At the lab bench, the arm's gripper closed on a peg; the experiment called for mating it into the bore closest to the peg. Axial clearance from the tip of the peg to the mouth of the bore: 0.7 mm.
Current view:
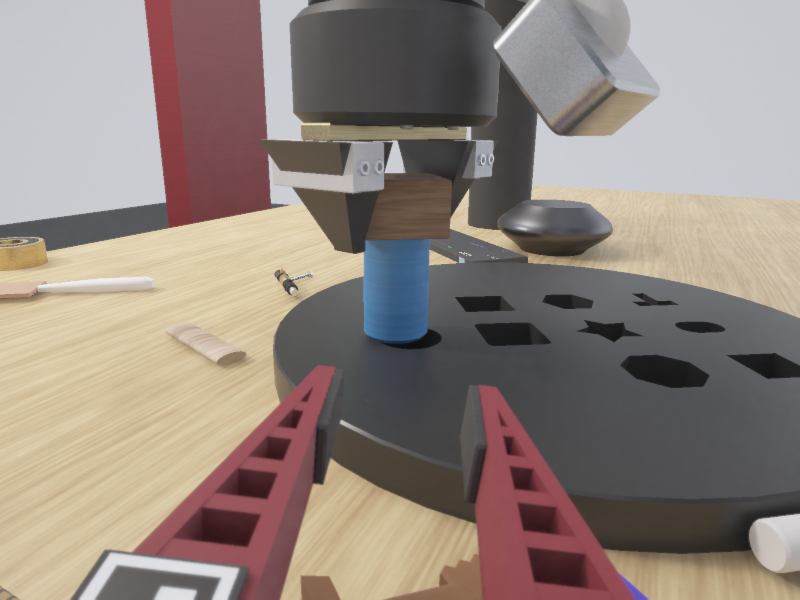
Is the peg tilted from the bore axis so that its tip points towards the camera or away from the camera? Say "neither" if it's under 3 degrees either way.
neither
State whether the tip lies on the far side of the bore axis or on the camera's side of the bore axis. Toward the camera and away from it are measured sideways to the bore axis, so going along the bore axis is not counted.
Far side
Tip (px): (395, 333)
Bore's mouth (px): (409, 337)
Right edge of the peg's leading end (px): (422, 333)
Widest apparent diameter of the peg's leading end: 55 px
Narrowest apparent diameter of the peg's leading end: 19 px
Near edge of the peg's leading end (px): (395, 343)
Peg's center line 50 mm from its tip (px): (396, 228)
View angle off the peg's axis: 69 degrees
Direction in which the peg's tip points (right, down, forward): [-0.02, 0.96, 0.29]
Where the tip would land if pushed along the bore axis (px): (395, 334)
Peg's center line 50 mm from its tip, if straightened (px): (396, 228)
